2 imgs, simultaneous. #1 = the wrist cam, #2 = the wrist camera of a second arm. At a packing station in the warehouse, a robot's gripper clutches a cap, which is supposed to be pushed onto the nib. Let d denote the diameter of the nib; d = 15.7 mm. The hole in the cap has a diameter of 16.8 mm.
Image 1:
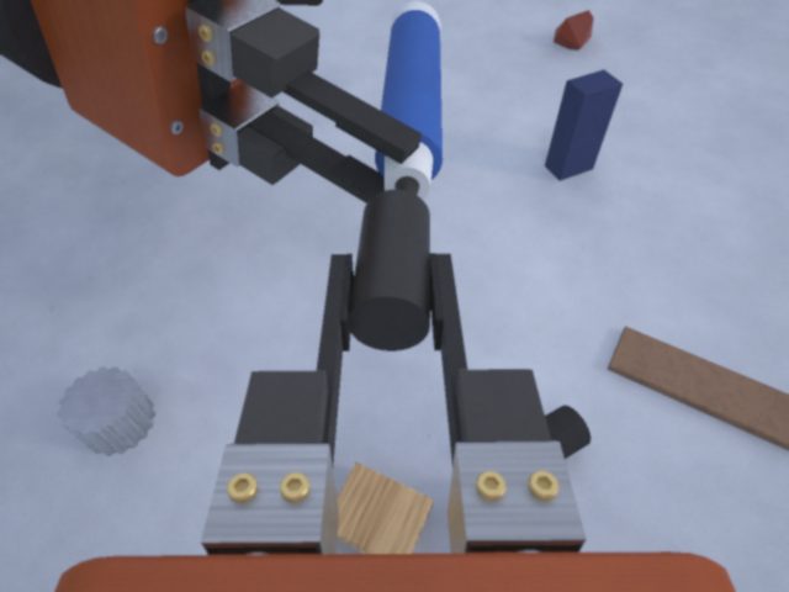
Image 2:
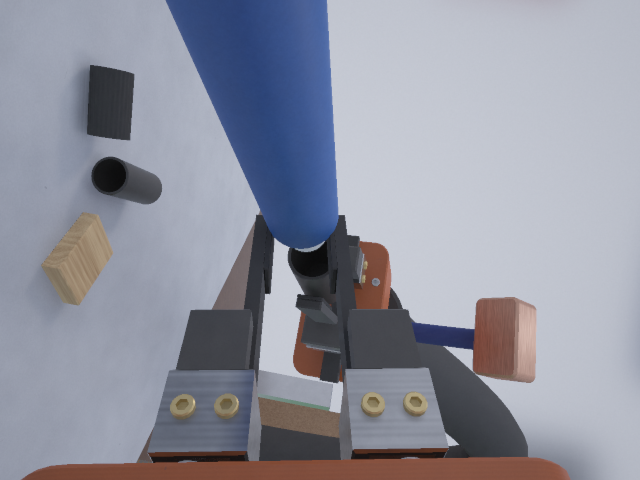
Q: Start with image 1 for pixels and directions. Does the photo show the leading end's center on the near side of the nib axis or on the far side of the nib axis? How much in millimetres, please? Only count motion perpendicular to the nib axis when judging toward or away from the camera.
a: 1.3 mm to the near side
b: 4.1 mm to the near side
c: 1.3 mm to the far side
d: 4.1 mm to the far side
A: a
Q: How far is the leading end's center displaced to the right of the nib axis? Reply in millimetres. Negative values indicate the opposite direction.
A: -2.6
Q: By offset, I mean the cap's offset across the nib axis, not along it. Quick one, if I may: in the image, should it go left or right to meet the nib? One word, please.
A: right
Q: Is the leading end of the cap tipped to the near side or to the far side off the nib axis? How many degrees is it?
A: Far side, 2°
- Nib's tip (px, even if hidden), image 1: (406, 205)
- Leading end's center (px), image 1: (396, 217)
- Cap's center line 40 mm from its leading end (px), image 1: (389, 321)
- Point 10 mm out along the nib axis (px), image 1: (405, 227)
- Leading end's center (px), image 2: (313, 255)
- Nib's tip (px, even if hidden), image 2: (308, 241)
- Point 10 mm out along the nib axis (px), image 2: (311, 251)
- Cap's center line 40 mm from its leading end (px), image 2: (323, 284)
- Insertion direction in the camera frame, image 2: [-0.07, -0.36, -0.93]
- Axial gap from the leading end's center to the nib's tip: 7.2 mm
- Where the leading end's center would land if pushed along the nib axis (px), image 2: (311, 248)
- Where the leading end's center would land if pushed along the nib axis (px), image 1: (397, 201)
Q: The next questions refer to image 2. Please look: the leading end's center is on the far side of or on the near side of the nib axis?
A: Near side
